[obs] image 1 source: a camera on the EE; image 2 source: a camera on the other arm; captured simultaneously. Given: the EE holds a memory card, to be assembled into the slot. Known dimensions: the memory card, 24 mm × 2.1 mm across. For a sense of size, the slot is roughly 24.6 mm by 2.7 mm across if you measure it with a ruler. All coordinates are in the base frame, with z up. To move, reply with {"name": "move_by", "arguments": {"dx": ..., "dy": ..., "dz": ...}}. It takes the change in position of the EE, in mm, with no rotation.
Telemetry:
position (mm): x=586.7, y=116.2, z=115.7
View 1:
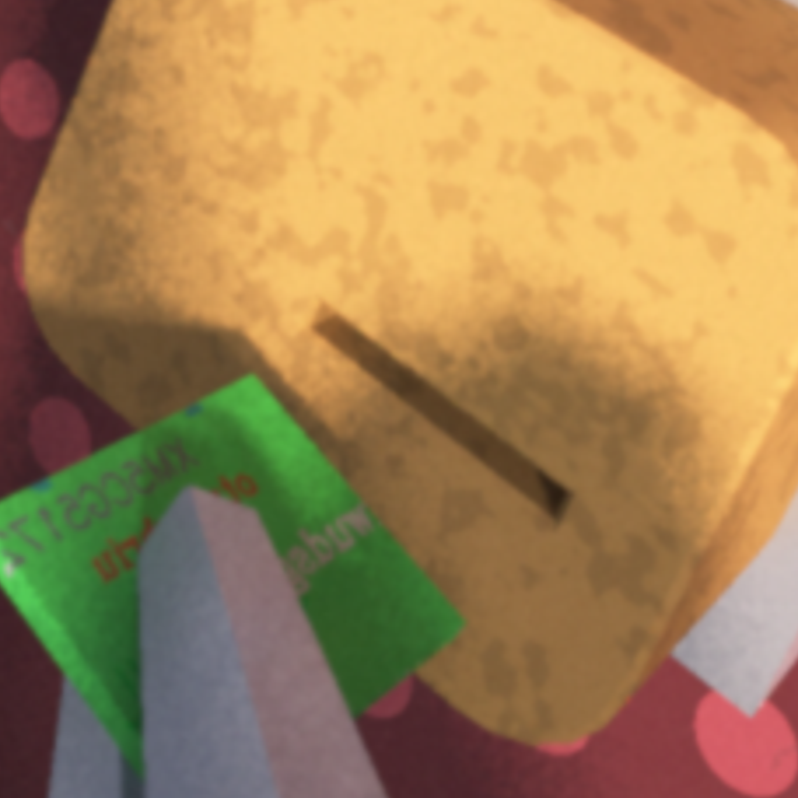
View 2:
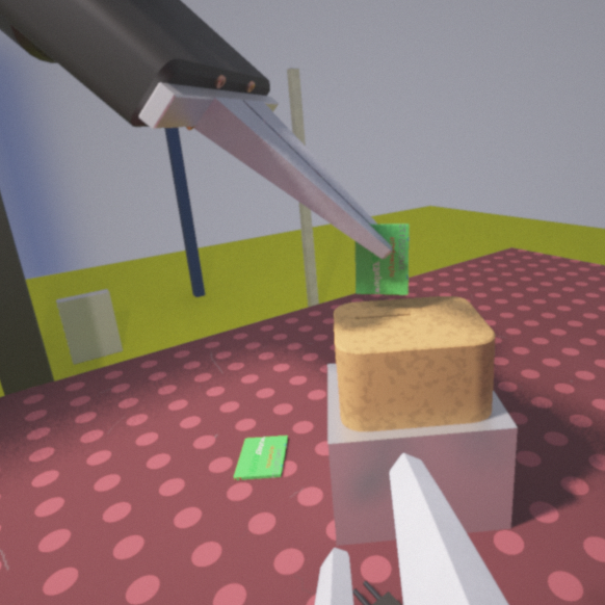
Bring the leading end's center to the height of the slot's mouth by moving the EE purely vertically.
{"name": "move_by", "arguments": {"dx": 0.0, "dy": 0.0, "dz": -8.4}}
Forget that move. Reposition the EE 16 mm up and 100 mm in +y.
{"name": "move_by", "arguments": {"dx": 0.0, "dy": 100.0, "dz": 16.0}}
